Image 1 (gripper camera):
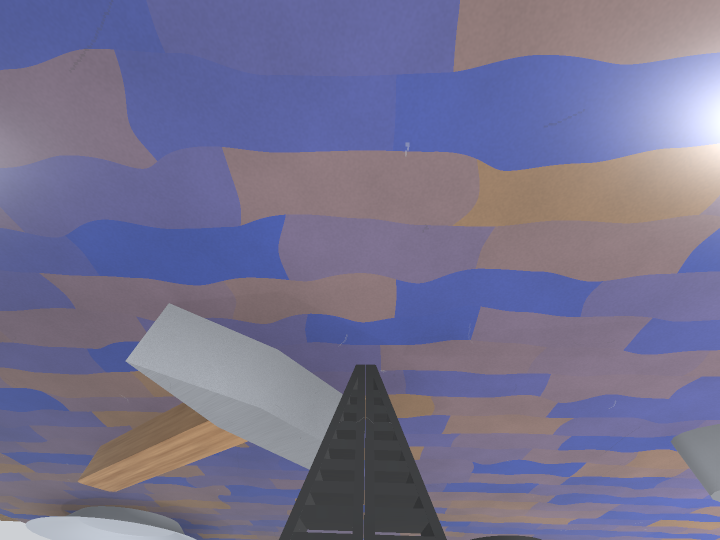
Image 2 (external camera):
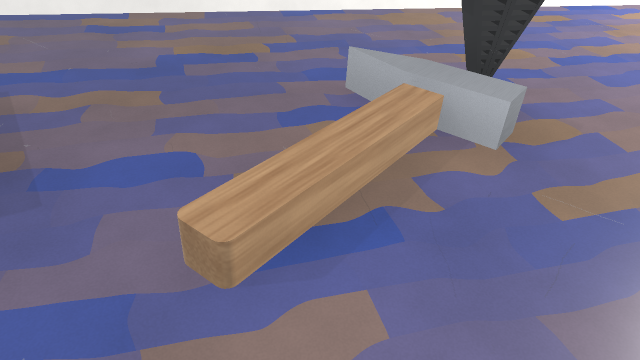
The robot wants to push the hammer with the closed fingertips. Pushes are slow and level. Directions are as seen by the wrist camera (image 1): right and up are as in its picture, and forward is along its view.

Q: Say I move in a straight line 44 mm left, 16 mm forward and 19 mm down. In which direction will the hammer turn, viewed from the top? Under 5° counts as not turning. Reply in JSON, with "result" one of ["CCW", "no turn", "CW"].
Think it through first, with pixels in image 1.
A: The push goes from [365, 372] to [266, 402].
In image 1, it goes mostly left.
The center of mass is at [266, 407].
The push's line passes through the center of mass.
Pushing left, through the center of mass, slides it with almost no turn.
Answer: {"result": "no turn"}

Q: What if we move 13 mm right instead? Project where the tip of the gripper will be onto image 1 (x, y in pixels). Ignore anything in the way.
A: [397, 372]
